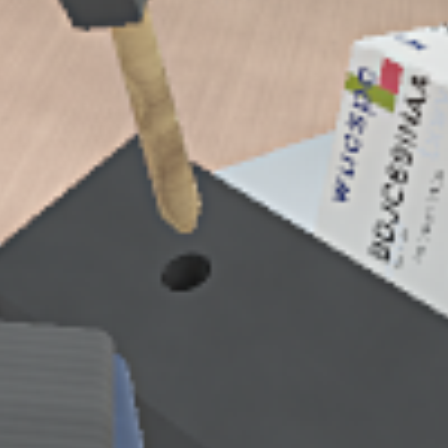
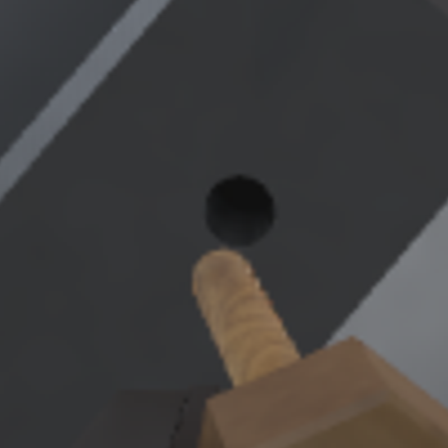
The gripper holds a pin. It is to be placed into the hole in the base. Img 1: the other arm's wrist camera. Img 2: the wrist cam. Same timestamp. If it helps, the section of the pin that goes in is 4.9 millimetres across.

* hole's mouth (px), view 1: (186, 272)
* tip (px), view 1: (186, 228)
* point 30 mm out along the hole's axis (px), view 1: (114, 94)
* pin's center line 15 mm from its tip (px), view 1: (156, 120)
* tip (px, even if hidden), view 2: (217, 269)
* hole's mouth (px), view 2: (239, 211)
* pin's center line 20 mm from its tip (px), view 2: (255, 347)
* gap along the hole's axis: 0.9 cm
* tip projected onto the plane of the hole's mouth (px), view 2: (227, 241)
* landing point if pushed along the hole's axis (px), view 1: (205, 277)
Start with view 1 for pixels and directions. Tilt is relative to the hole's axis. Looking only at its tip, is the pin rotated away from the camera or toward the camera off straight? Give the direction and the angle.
Toward the camera, 12°
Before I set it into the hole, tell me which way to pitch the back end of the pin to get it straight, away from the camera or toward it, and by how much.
Toward the camera by 12°
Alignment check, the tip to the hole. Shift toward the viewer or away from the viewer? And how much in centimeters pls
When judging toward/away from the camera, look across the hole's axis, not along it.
0.2 cm away
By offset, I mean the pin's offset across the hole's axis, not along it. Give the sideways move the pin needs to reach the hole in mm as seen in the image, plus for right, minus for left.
-2 mm
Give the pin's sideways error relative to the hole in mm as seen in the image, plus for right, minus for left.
+2 mm
